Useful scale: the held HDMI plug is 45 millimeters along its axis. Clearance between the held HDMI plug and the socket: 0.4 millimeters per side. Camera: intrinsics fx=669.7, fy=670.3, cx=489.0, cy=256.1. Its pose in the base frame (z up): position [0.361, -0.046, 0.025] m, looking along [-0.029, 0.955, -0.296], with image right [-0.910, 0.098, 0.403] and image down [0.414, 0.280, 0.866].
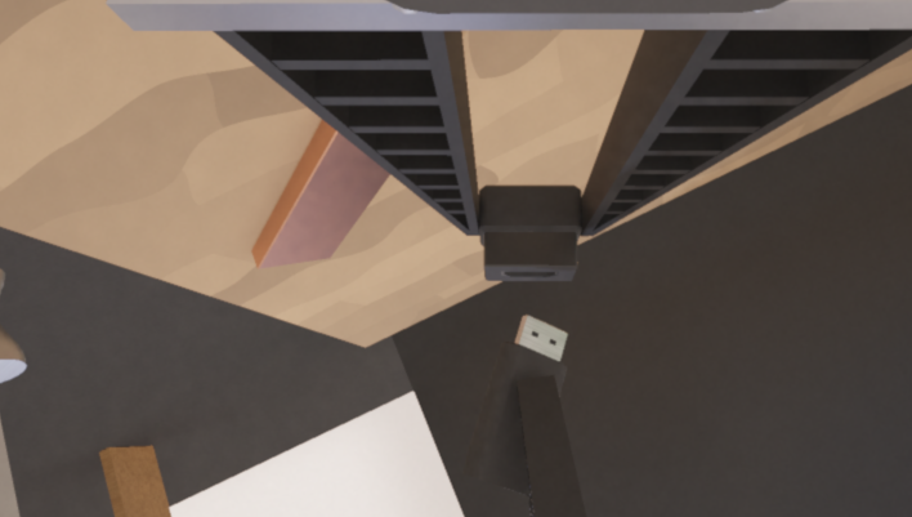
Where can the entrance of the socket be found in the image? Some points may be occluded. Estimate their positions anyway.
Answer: [529, 274]

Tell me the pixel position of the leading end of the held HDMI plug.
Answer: [543, 324]

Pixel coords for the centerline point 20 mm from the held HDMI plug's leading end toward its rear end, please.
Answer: [523, 392]

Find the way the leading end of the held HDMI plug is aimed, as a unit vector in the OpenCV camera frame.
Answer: [0.30, -0.90, 0.31]

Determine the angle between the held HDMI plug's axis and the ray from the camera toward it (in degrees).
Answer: 76

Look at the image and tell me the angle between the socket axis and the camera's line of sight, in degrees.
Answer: 75

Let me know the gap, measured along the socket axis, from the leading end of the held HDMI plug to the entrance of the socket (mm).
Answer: 14

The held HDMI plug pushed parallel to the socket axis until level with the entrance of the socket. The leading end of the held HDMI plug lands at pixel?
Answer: [543, 277]

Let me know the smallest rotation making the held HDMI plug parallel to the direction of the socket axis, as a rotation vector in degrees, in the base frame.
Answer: [-4, -17, 2]

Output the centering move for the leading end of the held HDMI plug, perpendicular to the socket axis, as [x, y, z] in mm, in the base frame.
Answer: [3.4, -4.0, -1.6]

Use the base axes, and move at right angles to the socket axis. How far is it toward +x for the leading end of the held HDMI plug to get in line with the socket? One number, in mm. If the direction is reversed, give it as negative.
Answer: 3

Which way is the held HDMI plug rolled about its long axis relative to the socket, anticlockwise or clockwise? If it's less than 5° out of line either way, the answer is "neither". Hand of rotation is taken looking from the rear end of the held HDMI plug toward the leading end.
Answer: Clockwise

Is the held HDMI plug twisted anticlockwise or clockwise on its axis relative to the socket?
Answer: Clockwise

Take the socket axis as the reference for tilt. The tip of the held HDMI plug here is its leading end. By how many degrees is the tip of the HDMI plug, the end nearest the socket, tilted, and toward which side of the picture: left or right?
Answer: 17° to the right

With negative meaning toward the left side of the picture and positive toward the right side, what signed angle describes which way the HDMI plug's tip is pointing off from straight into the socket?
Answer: +17°

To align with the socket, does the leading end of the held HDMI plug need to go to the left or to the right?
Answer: Left

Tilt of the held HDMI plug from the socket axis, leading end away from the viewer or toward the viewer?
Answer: Away

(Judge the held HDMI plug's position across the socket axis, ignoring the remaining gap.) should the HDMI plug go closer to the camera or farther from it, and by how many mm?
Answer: closer to the camera, 4 mm

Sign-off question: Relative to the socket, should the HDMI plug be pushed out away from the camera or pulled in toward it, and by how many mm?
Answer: In toward the camera, 4 mm

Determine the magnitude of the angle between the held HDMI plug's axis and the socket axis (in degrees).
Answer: 17
